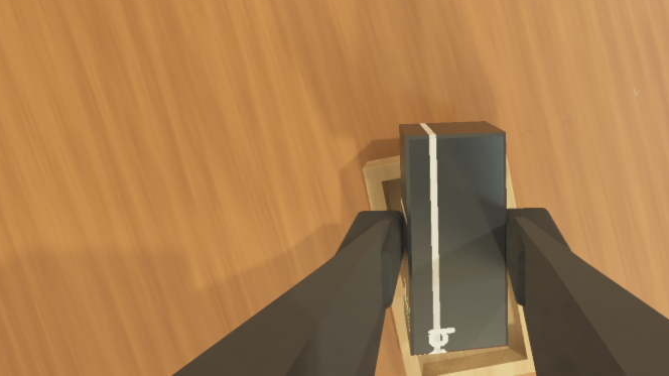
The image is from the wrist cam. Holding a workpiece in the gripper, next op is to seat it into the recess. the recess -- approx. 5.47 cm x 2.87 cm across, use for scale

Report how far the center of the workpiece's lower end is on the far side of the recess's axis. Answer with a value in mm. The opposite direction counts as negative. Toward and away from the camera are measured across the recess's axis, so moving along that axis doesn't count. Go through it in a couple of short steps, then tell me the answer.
Leading end at [444, 215], recess at [456, 272]
Gap along the axis ≈ 3.7 mm
Pushed straight in, it lands at [444, 211]
Its miss has a component of 60.5 px toward the camera
Scale that way ≈ 3.72 px/mm
Offset = 60.5 / 3.72 = 16.3 mm
=> -16.3
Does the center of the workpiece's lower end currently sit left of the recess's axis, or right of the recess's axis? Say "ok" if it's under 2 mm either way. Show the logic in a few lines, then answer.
Leading end at [444, 215], recess at [456, 272]
Gap along the axis ≈ 3.7 mm
Pushed straight in, it lands at [444, 211]
Its miss has a component of 11.9 px left
Scale that way ≈ 3.84 px/mm
Offset = 11.9 / 3.84 = 3.1 mm
=> left
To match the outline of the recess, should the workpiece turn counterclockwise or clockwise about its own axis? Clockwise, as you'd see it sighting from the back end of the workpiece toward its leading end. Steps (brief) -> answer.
Across its leading end, its midline runs from [404, 218] to [482, 213]
Matched to the recess, that would run from [405, 225] to [482, 206]
So it's rolled about 10° clockwise
=> counterclockwise
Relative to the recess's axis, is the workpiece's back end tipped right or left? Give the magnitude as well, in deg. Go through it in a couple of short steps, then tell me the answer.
Leading end at [444, 215]
20 mm back along its center line: [457, 241]
If it were straight, that would be at [443, 244]
The difference has a component of 14.0 px right
At about 4.63 px/mm, that's 14.0 / 4.63 = 3.0 mm
Its back end leans asin(3.0 / 20) = 9° that way, so its leading end points left
=> right, 9°
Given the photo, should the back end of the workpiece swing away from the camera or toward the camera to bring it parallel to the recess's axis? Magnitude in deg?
away, 2°
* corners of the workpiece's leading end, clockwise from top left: [401, 126], [481, 123], [484, 300], [406, 307]
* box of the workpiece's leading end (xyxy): [401, 123, 484, 307]
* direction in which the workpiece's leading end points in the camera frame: [-0.16, -0.08, 0.98]
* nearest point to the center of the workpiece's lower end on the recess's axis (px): [456, 277]
